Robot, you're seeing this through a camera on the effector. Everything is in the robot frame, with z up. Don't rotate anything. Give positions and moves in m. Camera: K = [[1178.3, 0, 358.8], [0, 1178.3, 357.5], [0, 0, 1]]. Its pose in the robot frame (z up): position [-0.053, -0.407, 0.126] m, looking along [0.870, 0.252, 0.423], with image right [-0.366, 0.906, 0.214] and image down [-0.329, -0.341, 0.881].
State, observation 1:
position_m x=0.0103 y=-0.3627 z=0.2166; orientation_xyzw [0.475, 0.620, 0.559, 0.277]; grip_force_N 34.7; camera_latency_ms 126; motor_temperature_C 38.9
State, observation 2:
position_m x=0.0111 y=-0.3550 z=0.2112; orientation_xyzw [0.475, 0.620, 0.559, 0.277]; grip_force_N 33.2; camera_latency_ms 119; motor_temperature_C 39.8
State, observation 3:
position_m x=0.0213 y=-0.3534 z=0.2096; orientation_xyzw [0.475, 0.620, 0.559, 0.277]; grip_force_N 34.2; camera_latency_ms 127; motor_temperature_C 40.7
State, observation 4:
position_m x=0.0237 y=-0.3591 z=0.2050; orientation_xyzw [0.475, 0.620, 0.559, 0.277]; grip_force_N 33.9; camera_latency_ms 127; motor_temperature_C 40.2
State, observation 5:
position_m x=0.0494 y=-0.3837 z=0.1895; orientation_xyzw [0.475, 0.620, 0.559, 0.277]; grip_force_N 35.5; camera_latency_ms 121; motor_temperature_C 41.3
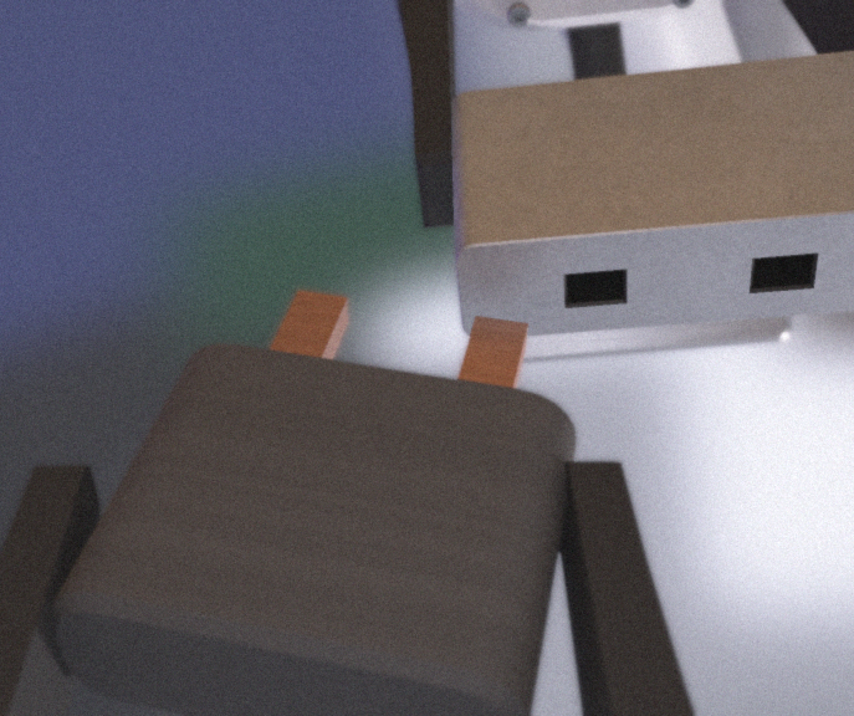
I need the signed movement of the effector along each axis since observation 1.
x=0.0391 y=-0.0210 z=-0.0271
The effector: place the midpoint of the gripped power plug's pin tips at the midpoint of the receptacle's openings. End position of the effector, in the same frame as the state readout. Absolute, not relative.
x=0.0371 y=-0.3527 z=0.1922
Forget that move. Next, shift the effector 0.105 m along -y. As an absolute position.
x=0.0494 y=-0.4887 z=0.1895
